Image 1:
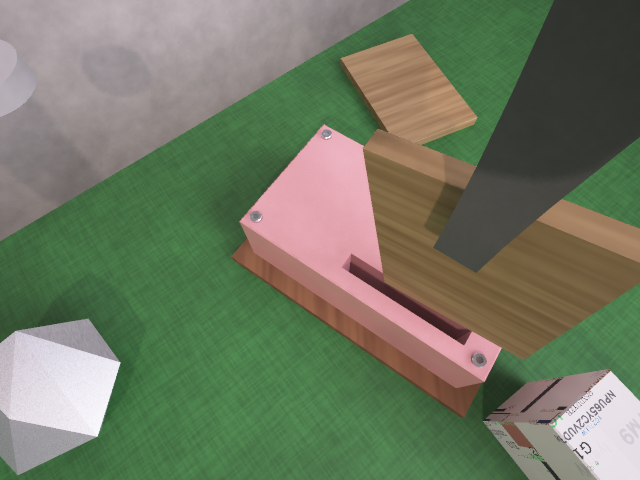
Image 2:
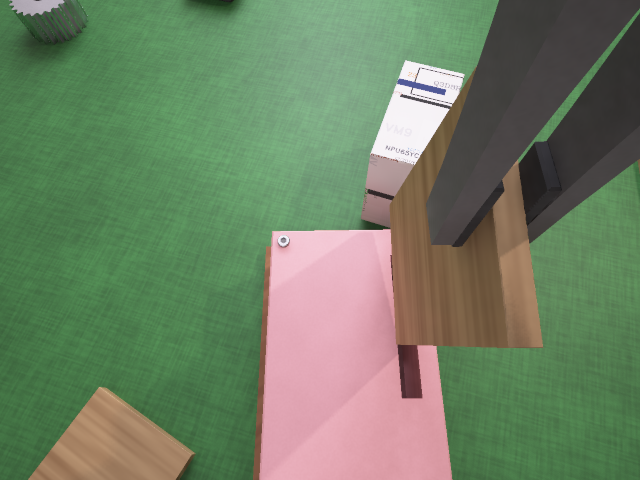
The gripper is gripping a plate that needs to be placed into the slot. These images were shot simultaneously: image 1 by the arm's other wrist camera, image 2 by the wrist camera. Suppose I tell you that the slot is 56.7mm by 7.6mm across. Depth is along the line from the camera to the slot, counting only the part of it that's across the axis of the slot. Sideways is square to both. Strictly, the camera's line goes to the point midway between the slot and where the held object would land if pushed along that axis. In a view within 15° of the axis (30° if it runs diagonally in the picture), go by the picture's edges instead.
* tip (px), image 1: (452, 311)
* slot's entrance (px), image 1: (404, 297)
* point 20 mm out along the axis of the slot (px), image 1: (414, 281)
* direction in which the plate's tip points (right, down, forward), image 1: [0.20, 0.43, 0.88]
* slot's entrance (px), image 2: (405, 321)
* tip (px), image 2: (400, 271)
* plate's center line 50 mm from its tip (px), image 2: (445, 239)
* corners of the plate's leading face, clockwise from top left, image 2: (389, 205), (403, 205), (411, 344), (395, 344)
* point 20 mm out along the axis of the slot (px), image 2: (415, 308)
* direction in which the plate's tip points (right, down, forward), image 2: [-0.05, 0.24, 0.97]
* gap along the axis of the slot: 9 mm
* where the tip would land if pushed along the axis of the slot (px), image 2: (396, 279)
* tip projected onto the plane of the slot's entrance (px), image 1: (445, 317)
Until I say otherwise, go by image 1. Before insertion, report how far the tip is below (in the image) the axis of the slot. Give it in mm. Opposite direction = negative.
8
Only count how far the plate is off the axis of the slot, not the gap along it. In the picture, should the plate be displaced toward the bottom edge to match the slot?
No
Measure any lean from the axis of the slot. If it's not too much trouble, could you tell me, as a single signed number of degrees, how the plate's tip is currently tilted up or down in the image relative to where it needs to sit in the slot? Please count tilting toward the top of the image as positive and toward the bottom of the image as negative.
-2°
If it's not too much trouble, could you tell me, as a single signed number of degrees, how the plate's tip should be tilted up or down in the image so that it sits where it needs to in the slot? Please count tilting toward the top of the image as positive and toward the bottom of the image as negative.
+2°
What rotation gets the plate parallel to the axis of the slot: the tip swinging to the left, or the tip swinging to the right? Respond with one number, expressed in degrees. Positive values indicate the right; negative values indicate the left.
-10
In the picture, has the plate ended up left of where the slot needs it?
No
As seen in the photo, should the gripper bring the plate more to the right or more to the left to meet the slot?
It should bring it more to the left.
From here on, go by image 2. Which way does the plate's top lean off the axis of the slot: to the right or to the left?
right
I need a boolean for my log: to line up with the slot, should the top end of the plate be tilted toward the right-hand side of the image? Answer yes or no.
no
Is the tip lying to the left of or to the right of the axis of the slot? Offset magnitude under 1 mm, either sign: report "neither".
left
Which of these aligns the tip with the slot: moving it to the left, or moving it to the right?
right
